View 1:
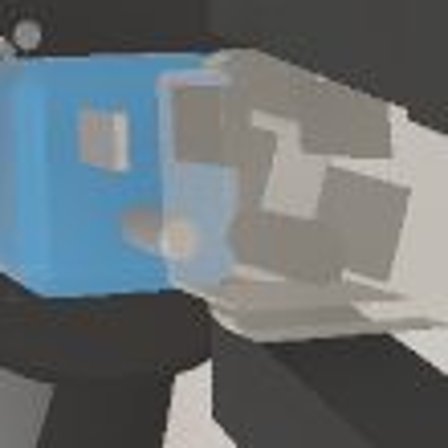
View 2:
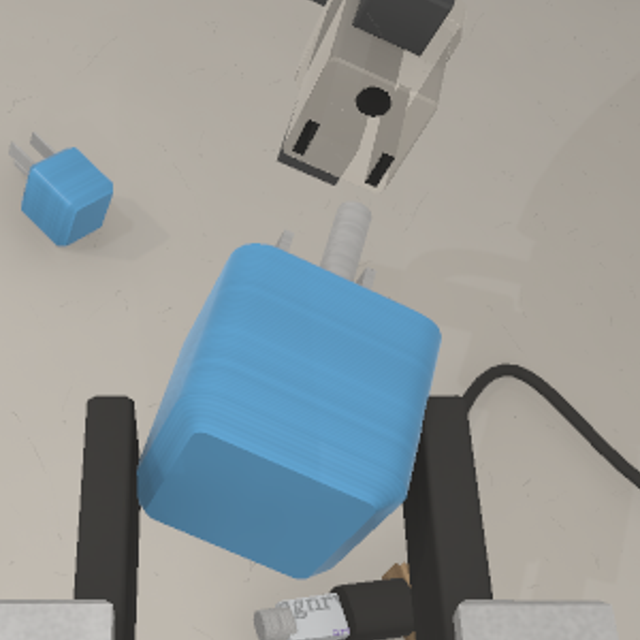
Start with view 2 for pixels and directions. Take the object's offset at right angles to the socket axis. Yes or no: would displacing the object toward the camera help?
No

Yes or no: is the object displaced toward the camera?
Yes

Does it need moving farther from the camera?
Yes.

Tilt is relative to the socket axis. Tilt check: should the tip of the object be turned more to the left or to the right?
left

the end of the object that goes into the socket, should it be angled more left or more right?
left

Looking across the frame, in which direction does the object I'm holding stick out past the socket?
To the right.

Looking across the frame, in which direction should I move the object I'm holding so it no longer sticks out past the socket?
To the left.
